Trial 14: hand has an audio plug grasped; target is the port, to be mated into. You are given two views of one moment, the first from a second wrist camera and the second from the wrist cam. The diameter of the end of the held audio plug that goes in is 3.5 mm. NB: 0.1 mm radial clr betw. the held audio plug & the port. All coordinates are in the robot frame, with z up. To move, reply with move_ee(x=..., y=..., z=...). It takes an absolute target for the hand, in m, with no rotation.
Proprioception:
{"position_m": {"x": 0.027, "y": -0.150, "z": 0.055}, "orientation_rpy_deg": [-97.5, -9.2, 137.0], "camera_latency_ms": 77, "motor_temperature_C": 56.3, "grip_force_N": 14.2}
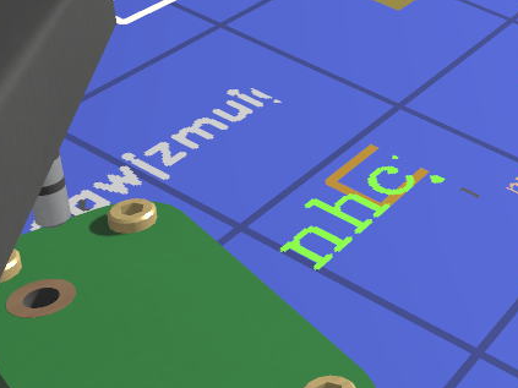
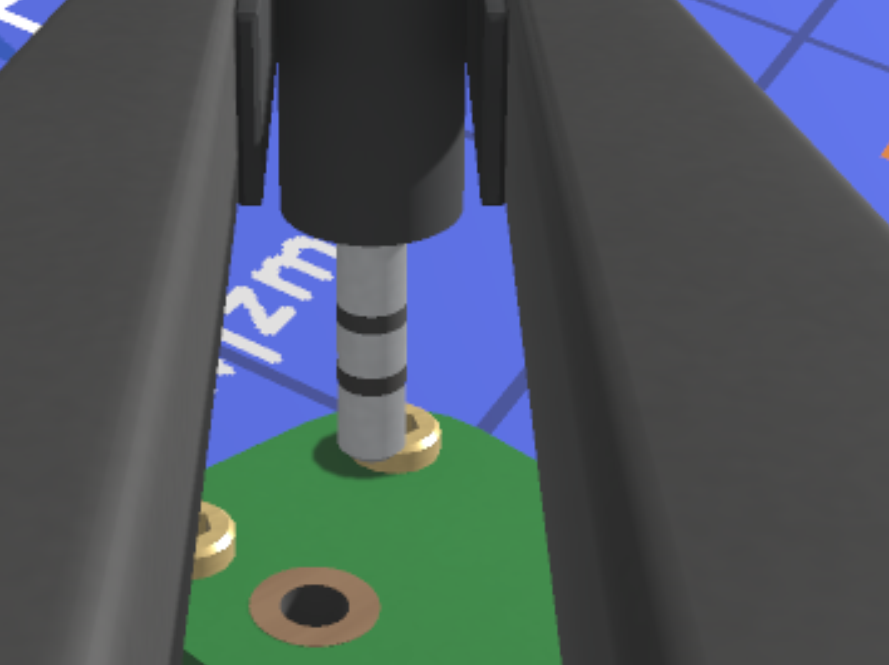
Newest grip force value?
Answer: 14.2 N
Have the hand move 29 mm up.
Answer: move_ee(x=0.027, y=-0.150, z=0.084)
